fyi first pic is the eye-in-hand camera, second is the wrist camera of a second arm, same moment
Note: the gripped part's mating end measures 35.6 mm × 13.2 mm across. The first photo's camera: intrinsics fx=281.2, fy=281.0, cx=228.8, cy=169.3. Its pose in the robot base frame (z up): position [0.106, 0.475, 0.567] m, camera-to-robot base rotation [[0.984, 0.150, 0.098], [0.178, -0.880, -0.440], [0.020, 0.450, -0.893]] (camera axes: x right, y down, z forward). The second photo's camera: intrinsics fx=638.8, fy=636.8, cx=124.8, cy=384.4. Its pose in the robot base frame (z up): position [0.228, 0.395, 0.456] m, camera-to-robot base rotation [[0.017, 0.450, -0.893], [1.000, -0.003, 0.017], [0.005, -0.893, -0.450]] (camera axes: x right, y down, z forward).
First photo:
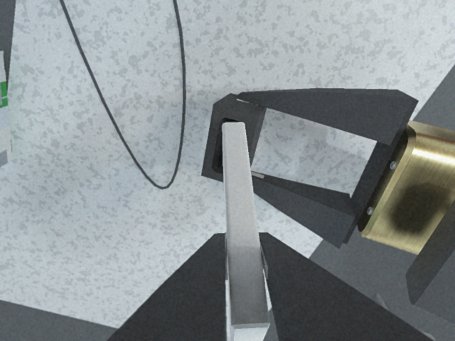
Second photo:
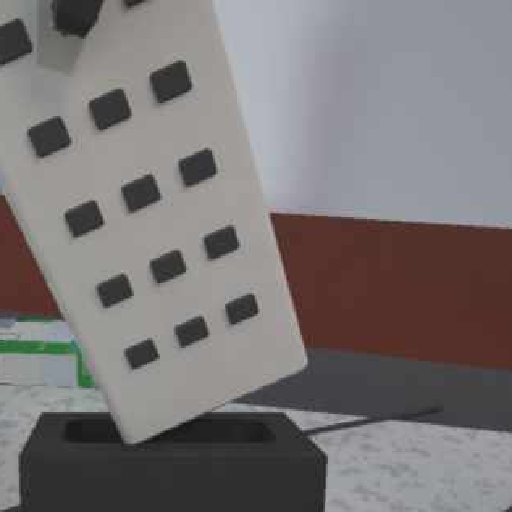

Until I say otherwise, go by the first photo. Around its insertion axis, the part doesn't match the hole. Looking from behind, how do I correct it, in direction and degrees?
Clockwise by 9°
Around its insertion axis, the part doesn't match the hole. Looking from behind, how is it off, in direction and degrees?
Counter-clockwise by 9°
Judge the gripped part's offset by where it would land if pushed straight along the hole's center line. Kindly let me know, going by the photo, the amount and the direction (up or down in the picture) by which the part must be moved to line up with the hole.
Down, 6.3 mm
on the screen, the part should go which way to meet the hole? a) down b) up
a
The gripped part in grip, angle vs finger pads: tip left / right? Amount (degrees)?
Left, 1 degree
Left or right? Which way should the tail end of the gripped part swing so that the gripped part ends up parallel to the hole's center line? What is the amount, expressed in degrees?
Left, 15 degrees
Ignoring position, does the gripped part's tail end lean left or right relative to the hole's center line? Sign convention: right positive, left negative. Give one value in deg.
15
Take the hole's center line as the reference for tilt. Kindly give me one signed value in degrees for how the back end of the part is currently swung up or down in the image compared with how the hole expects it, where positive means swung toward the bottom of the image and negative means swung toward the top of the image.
+25°
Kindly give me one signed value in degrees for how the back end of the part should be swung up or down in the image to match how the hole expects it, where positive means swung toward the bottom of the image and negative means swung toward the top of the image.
-25°
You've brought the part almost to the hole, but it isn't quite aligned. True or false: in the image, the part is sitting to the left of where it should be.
False
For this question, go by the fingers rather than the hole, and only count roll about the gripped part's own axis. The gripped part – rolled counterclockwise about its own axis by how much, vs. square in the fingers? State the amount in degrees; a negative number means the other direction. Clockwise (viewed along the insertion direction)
0
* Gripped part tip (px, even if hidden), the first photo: (233, 143)
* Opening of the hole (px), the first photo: (227, 148)
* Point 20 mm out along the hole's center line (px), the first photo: (219, 159)
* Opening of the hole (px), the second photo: (167, 430)
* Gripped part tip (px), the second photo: (208, 393)
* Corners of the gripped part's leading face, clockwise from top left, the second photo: (120, 415), (278, 344), (304, 369), (133, 446)
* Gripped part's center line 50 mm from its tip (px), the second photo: (109, 125)
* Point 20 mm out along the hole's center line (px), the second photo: (168, 327)
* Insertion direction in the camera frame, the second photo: [0.00, 0.98, 0.20]
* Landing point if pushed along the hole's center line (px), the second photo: (207, 435)
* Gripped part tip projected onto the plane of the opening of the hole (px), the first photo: (235, 139)
